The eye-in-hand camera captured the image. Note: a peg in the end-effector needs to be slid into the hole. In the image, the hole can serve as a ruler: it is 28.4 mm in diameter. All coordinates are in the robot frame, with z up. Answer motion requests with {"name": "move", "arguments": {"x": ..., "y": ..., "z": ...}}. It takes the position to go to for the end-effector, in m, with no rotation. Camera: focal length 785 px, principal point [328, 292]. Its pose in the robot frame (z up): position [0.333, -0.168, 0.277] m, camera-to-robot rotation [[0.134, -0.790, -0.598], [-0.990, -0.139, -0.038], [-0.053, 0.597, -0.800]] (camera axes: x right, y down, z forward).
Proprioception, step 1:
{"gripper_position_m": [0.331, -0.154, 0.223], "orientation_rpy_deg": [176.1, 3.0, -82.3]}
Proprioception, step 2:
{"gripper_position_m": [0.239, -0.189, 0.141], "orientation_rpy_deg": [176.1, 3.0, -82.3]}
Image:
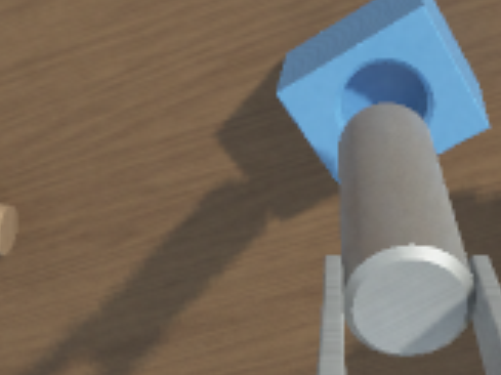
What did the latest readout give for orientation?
[176.1, 3.0, -82.3]
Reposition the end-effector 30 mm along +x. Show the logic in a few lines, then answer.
Now at [0.239, -0.189, 0.141]
Move by [0.030, 0.000, 0.000]
x: 0.239 + 0.030 = 0.269
y: -0.189 + 0.000 = -0.189
z: 0.141 + 0.000 = 0.141
=> {"name": "move", "arguments": {"x": 0.269, "y": -0.189, "z": 0.141}}
